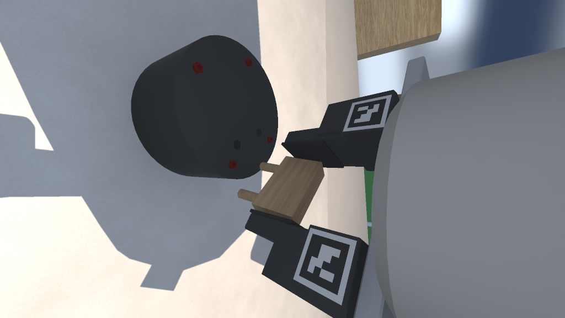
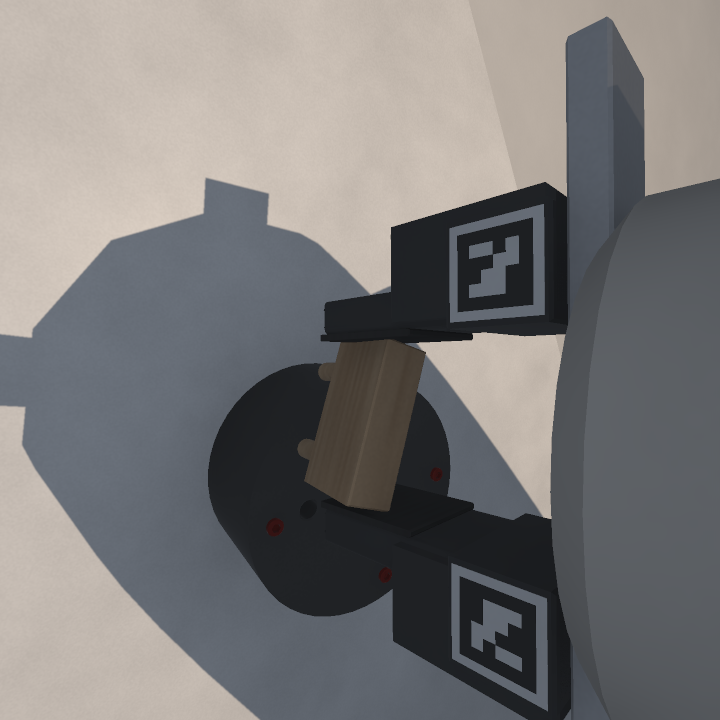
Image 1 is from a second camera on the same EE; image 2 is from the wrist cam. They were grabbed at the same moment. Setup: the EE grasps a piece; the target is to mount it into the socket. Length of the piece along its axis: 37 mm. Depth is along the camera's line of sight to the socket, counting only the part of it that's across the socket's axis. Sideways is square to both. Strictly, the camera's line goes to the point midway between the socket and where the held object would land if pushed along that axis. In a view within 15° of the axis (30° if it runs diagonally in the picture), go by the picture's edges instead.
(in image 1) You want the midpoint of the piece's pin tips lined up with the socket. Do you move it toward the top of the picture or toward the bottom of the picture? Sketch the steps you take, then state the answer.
Leading end at x=251, y=178, socket at x=249, y=138
Gap along the axis ≈ 5.6 mm
Pushed straight in, it lands at x=244, y=178
Its miss has a component of 40.0 px toward the bottom of the picture
Scale that way ≈ 1.68 px/mm
Offset = 40.0 / 1.68 = 23.8 mm
=> Up

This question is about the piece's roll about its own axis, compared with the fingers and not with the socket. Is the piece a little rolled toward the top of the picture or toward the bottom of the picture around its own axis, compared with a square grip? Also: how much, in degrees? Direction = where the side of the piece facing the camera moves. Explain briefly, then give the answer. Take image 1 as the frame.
Across its leading end, its midline runs from x=237, y=196 to x=263, y=163
Square in the fingers, that would run from x=240, y=200 to x=261, y=159
So it's rolled about 17° toward the top of the picture
=> 17 deg up

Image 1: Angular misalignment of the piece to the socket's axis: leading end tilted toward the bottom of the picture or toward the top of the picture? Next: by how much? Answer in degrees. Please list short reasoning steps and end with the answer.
Leading end at x=251, y=178
30 mm back along its center line: x=297, y=190
If it were straight, that would be at x=298, y=181
The difference has a component of 8.8 px toward the bottom of the picture
At about 2.03 px/mm, that's 8.8 / 2.03 = 4.3 mm
Its back end leans asin(4.3 / 30) = 8° that way, so its leading end points toward the top of the picture
=> 8 deg up

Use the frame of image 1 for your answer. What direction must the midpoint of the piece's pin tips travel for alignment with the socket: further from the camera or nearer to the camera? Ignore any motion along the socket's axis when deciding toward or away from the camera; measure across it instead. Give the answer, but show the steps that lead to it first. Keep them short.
Image 1: leading end at x=251, y=178, socket at x=249, y=138
Image 2: leading end at x=315, y=409, socket at x=327, y=477
Let g be the gap along the axis, d the offset away from image 1's camera, and s the offset downward in image 1
s ≈ 23.8 mm
In image 1 it looks -1.2 mm out along the axis: 0.75 g + 0.65 d - 0.08 s = -1.2
In image 2 it looks -13.6 mm across the axis (down is positive): 0.93 d - 0.36 s = -13.6
Solving: g = 5.6 mm, d = -5.4 mm
=> Further

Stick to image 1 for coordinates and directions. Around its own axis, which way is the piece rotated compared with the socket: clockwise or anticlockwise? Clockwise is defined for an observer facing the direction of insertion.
Anticlockwise

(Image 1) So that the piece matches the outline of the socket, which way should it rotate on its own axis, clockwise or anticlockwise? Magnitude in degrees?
16 deg clockwise

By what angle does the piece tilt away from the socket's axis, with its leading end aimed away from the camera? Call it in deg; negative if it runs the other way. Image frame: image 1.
0
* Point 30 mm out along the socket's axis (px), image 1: x=292, y=134
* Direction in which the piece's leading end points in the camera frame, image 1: [-0.84, -0.13, 0.53]
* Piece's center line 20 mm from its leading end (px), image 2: x=350, y=416
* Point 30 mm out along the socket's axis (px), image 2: x=388, y=517
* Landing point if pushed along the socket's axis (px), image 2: x=306, y=405
